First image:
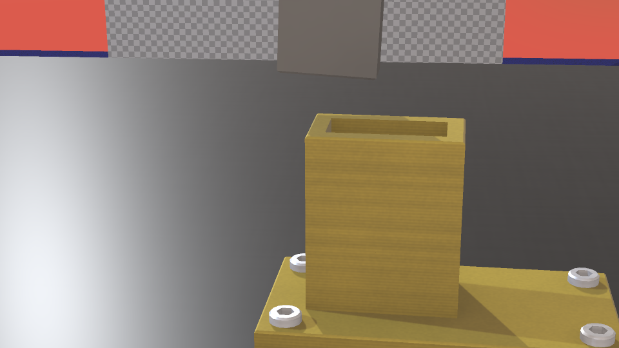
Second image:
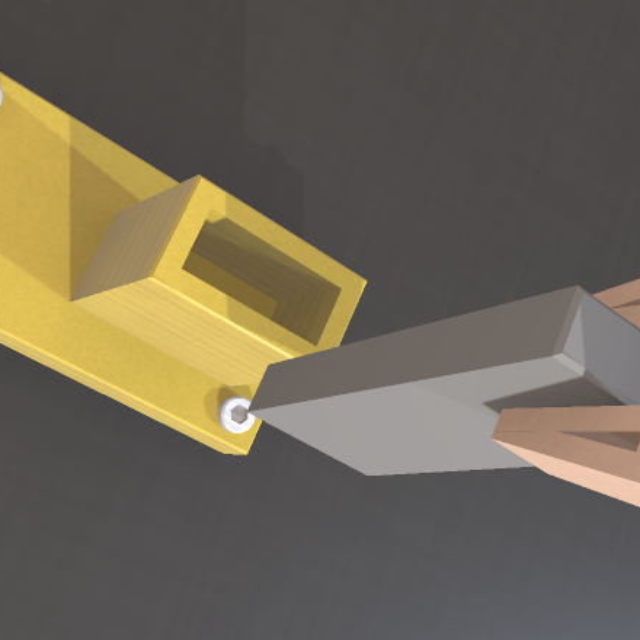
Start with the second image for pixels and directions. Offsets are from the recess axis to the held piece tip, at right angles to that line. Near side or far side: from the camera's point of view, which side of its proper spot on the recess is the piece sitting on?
Far side

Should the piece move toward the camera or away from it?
toward

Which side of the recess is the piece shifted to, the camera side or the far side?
The far side, 2 mm.

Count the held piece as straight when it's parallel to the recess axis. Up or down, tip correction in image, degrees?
Up 3.3°

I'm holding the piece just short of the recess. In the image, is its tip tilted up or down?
Down

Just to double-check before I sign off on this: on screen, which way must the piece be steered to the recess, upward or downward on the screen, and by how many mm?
Upward, 22 mm

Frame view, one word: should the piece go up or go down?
up
